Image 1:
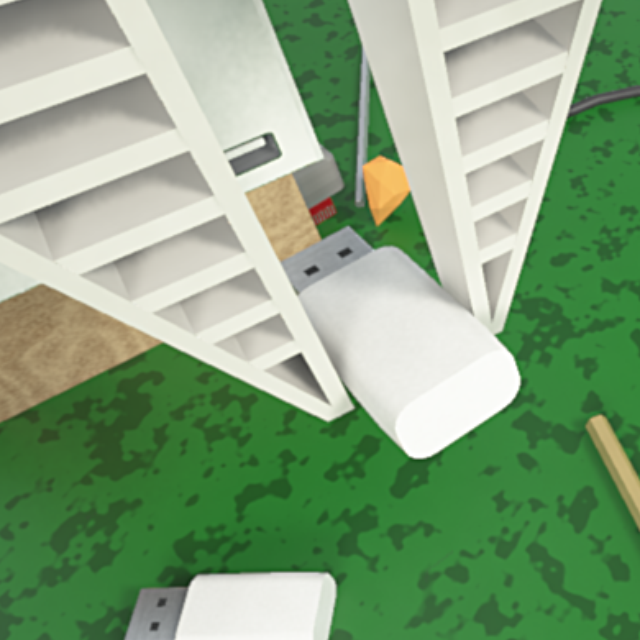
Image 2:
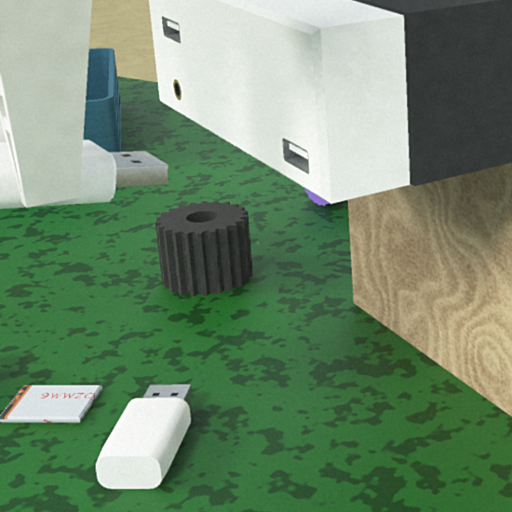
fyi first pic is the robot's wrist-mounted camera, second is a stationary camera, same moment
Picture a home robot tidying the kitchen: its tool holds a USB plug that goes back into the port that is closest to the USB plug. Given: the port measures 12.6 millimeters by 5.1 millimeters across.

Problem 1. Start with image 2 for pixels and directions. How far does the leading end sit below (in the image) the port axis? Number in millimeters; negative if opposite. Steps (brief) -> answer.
Leading end at (156, 167), port at (295, 155)
Gap along the axis ≈ 32.3 mm
Pushed straight in, it lands at (295, 139)
Its miss has a component of 15.9 px toward the top of the picture
Scale that way ≈ 4.41 px/mm
Offset = 15.9 / 4.41 = 3.6 mm
Final answer: -3.6
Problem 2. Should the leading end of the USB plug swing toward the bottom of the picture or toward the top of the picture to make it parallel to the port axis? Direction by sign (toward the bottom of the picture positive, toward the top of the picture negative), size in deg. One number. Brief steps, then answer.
Leading end at (156, 167)
30 mm back along its center line: (10, 174)
If it were straight, that would be at (9, 197)
The difference has a component of 22.5 px toward the top of the picture
At about 5.11 px/mm, that's 22.5 / 5.11 = 4.4 mm
Its rear end leans asin(4.4 / 30) = 8° that way, so its leading end points toward the bottom of the picture
Final answer: -8
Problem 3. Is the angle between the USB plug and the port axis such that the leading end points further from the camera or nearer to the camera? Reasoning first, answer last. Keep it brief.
If it were straight, the USB plug would be seen about 73° from end-on
It's seen about 67° from end-on
Its rear end leans 73 - 67 = 6° nearer to the camera, so its leading end points further from the camera
Final answer: Further
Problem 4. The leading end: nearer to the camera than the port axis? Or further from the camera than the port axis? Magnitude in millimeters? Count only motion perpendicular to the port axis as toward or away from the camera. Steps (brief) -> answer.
Image 2: leading end at (156, 167), port at (295, 155)
Image 1: leading end at (317, 256), port at (241, 159)
Let g be the gap along the axis, d the offset away from image 2's camera, and s the offset downward in image 2
s ≈ -3.6 mm
In image 2 it looks 29.0 mm out along the axis: 0.91 g + 0.4 d = 29.0
In image 1 it looks 0.7 mm across the axis (right is positive): -0.98 d + 0.2 s = 0.7
Solving: g = 32.5 mm, d = -1.4 mm
Final answer: Nearer, 1.4 mm
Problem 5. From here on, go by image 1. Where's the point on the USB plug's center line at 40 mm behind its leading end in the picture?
(457, 401)
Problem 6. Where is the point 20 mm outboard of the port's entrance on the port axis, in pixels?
(290, 227)
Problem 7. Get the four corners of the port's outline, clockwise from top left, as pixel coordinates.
(198, 163), (270, 132), (281, 155), (211, 186)
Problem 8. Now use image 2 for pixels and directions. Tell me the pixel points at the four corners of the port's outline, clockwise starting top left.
(282, 138), (307, 152), (309, 173), (284, 159)
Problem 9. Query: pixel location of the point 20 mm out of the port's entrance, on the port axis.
(213, 173)
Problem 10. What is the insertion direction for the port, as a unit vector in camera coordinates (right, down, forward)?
[0.82, -0.20, 0.54]
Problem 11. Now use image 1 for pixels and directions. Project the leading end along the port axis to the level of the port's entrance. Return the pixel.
(233, 140)
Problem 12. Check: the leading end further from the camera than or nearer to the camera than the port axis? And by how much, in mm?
Nearer, 3.8 mm
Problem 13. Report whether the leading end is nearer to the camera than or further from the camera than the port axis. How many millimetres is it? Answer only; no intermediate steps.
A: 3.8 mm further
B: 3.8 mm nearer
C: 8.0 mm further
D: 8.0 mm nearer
B
